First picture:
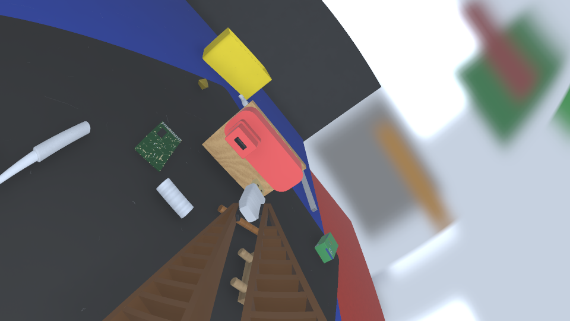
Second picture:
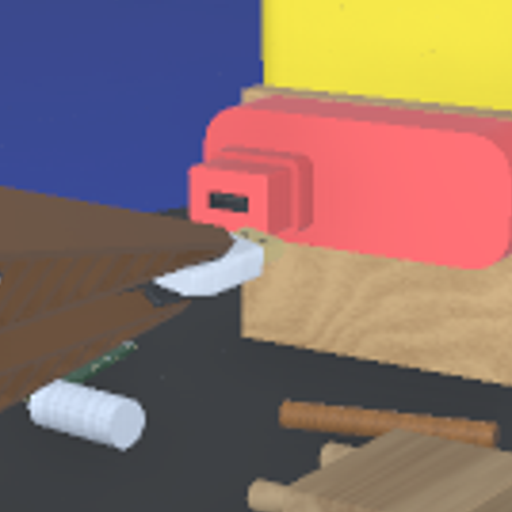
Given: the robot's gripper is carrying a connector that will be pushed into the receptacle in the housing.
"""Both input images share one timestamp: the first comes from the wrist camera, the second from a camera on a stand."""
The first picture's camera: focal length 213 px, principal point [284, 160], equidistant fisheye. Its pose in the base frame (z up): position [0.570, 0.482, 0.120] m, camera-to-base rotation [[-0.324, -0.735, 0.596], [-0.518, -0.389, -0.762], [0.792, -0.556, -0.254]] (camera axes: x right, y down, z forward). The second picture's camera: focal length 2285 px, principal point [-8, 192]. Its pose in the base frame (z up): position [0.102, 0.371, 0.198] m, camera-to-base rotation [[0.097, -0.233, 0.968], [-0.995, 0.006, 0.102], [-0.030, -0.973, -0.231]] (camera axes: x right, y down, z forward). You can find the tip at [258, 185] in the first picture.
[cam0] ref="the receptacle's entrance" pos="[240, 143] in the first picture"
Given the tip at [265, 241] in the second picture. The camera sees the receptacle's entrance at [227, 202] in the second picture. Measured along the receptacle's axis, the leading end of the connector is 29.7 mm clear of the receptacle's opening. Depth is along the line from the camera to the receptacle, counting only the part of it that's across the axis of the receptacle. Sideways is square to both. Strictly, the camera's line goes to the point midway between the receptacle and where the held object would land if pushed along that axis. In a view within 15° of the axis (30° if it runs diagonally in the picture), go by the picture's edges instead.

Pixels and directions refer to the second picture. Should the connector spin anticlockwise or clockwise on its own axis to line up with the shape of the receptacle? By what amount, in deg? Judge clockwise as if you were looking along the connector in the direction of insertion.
10° anticlockwise
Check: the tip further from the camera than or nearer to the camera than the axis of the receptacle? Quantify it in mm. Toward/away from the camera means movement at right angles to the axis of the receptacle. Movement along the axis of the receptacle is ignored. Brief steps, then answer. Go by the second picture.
The second picture: tip at [265, 241], receptacle at [227, 202]
The first picture: tip at [258, 185], receptacle at [240, 143]
Let g be the gap along the axis, d the offset away from the second picture's camera, and s the offset downward in the second picture
s ≈ 13.1 mm
In the second picture it looks -5.3 mm out along the axis: 0.57 g + 0.82 d - 0.02 s = -5.3
In the first picture it looks 27.8 mm across the axis (right is positive): -1.0 d + 0.1 s = 27.8
Solving: g = 29.3 mm, d = -26.5 mm
Answer: 26.5 mm nearer
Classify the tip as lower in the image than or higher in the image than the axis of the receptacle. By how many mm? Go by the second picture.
13.1 mm lower
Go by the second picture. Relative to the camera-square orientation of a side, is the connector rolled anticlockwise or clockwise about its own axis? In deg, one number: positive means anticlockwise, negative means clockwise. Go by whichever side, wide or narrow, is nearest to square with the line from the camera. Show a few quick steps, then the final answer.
Across its tip, its midline runs from [264, 249] to [266, 233]
Square to the camera, that would run from [268, 249] to [262, 233]
So it's rolled about 36° clockwise
Answer: -36
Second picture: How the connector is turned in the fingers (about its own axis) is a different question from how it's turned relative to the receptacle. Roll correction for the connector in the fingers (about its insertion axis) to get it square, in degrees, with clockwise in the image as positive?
27°
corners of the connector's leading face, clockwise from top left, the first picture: [252, 180], [257, 178], [264, 190], [260, 192]
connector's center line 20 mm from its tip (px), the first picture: [253, 199]
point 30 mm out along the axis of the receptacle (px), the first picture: [232, 157]
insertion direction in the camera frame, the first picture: [0.00, -0.41, 0.91]
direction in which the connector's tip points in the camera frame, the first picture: [0.07, -0.37, 0.93]
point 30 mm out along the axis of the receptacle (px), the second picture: [165, 225]
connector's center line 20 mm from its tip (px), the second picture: [217, 259]
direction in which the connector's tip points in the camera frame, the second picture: [0.67, -0.21, 0.71]
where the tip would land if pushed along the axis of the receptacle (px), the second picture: [325, 216]
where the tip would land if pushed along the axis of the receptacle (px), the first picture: [262, 168]
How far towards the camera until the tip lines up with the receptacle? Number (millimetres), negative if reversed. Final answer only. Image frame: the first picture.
15.2
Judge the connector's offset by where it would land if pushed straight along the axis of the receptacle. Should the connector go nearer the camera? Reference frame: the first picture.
Yes
